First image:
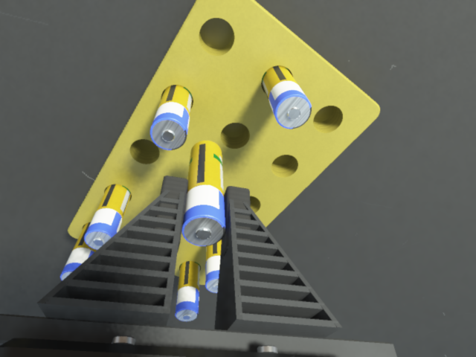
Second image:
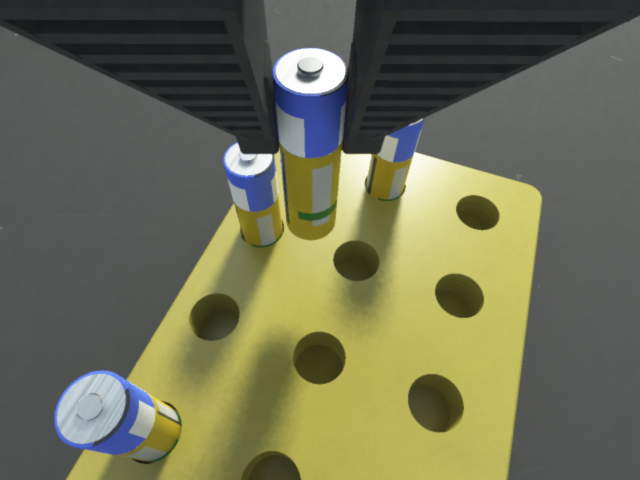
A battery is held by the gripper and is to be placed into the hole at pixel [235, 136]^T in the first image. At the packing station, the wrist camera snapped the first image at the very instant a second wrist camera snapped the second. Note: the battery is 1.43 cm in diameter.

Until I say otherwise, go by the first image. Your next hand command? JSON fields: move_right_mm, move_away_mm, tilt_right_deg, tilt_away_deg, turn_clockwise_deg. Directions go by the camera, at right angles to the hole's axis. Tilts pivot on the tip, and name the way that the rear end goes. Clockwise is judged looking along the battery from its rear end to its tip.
{"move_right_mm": 14.7, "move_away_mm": 4.2, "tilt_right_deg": 0, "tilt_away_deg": 0, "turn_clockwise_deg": 0}
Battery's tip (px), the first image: (206, 153)
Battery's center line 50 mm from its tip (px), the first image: (203, 232)
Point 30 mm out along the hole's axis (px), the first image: (239, 166)
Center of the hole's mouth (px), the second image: (356, 260)
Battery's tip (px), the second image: (310, 219)
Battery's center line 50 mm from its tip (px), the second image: (310, 70)
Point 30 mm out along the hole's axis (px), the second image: (366, 208)
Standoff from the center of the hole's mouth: 24.1 mm
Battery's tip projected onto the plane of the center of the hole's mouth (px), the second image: (311, 259)
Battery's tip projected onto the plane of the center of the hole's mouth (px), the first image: (206, 130)
